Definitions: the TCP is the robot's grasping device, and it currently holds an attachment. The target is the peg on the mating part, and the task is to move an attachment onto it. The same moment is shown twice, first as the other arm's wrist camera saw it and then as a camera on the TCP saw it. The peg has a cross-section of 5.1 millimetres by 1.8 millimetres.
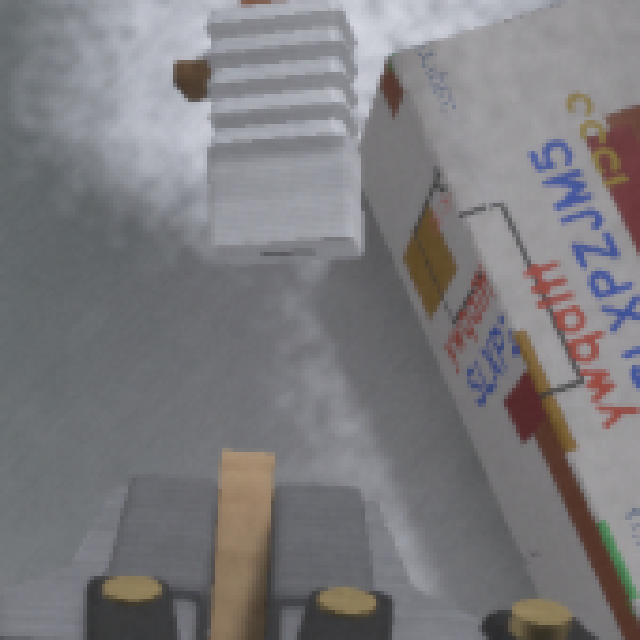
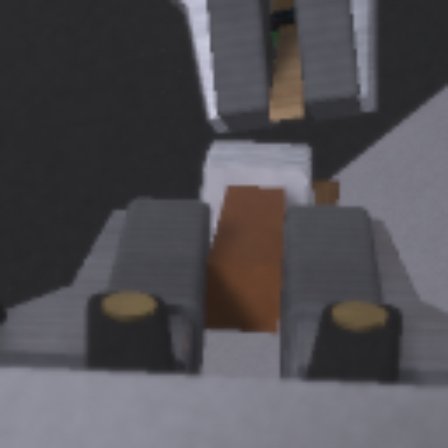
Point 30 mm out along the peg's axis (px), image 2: (276, 210)
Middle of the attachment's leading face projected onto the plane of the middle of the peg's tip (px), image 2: (267, 113)
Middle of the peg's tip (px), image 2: (286, 113)
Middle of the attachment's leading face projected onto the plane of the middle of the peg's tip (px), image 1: (276, 455)
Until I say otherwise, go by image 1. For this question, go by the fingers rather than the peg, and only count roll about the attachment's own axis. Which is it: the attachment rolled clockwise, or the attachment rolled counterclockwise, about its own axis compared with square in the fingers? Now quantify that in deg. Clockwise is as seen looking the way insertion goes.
0 deg
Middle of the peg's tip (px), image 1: (248, 454)
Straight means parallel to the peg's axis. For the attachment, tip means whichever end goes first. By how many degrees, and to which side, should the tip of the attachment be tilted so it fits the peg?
5° to the left
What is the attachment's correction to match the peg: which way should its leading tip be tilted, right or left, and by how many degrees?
Left, 5 degrees
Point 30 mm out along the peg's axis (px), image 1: (264, 176)
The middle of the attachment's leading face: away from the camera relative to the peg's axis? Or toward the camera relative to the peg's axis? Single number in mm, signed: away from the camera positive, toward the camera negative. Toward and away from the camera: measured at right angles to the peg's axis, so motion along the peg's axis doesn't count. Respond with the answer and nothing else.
0
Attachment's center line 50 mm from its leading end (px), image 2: (247, 262)
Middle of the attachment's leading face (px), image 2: (259, 180)
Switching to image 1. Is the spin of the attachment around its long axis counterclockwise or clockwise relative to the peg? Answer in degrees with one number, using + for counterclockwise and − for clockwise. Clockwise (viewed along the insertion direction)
-12
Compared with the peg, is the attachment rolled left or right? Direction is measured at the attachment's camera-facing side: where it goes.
Left
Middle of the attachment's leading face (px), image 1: (288, 253)
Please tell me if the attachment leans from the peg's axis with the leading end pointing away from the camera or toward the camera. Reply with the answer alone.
Away
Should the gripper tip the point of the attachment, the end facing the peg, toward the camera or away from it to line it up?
Toward the camera
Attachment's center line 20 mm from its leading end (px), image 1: (283, 49)
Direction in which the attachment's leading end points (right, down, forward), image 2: [0.09, -0.30, 0.95]
